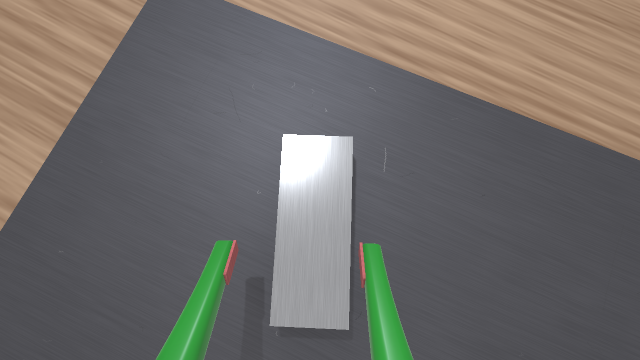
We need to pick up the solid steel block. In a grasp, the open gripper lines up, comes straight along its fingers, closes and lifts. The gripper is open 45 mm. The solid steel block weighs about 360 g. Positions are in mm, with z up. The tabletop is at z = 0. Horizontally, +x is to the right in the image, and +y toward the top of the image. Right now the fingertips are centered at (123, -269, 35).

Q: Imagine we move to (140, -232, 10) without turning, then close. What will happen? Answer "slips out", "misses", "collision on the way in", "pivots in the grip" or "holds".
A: collision on the way in

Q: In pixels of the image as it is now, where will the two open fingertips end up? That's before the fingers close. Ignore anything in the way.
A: (292, 164) and (388, 166)
